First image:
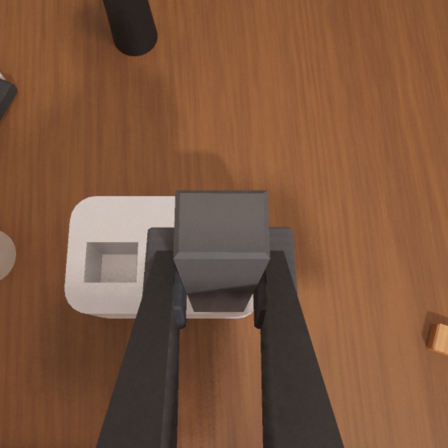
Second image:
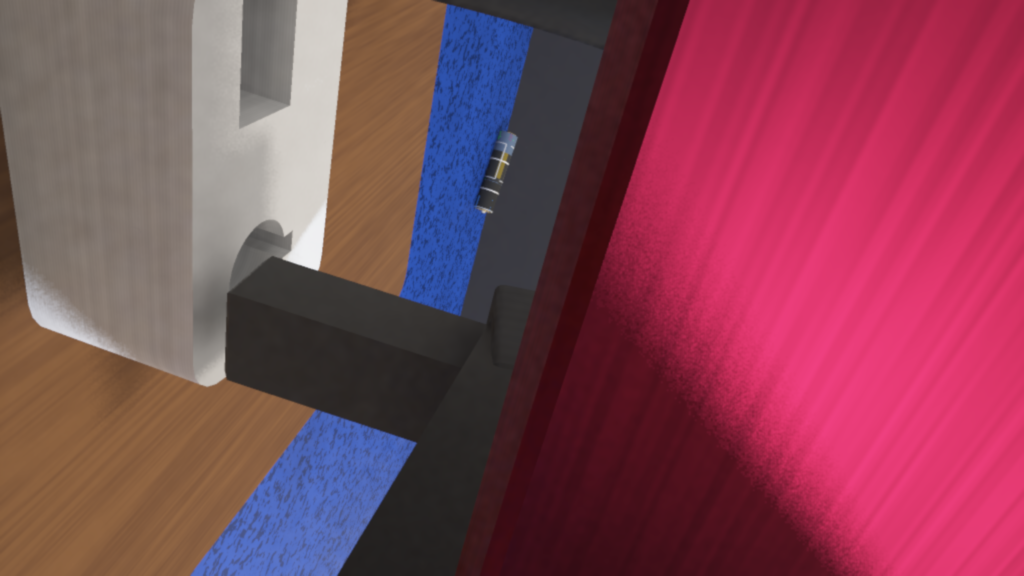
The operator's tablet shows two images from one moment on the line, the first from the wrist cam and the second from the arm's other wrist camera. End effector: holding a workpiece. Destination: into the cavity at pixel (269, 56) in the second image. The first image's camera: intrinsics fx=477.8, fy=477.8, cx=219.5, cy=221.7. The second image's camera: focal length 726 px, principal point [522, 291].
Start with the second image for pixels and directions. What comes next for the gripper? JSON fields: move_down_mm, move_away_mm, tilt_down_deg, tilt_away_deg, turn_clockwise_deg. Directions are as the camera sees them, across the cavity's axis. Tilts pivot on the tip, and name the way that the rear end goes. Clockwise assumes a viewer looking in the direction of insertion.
{"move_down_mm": -35.0, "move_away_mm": -8.2, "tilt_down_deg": 1, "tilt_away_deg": -2, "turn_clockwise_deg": 0}
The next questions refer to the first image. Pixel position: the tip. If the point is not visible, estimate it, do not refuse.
[218, 293]
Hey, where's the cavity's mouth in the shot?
[111, 262]
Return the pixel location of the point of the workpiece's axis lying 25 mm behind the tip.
[219, 278]
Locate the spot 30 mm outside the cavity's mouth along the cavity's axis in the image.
[86, 243]
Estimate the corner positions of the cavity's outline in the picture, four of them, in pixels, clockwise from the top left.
[86, 242], [138, 242], [136, 282], [83, 282]
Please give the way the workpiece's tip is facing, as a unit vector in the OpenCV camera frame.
[-0.01, 0.29, 0.96]
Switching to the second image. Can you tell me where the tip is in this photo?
[244, 315]
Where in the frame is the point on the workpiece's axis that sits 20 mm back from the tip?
[374, 357]
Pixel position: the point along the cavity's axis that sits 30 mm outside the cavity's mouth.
[480, 123]
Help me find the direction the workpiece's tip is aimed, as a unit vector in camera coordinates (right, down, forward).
[-0.95, -0.30, 0.05]
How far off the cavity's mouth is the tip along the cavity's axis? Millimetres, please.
4 mm
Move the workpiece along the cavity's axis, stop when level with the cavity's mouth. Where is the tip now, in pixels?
[218, 306]
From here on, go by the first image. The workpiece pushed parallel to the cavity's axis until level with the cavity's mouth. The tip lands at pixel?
[218, 294]
